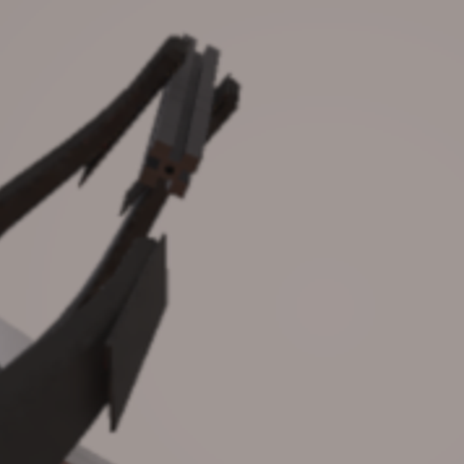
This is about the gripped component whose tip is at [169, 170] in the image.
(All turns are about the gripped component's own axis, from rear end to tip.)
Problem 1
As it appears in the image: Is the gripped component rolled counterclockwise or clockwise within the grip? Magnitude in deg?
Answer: counterclockwise, 14.6°
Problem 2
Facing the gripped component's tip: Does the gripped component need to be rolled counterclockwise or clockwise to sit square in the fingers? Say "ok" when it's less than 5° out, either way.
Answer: clockwise
